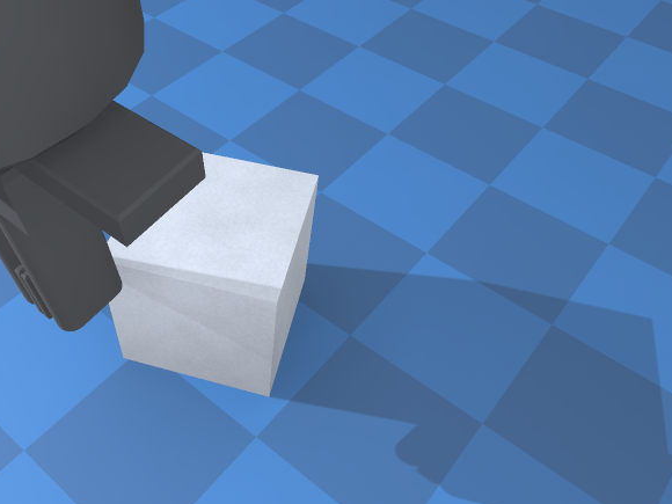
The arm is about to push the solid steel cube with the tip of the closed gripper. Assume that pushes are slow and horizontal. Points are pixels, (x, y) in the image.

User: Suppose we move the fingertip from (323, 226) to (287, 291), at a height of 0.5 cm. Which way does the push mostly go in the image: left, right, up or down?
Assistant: down

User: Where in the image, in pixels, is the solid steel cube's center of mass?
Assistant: (216, 271)

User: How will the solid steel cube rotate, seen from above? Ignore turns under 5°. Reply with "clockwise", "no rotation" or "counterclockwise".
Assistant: clockwise
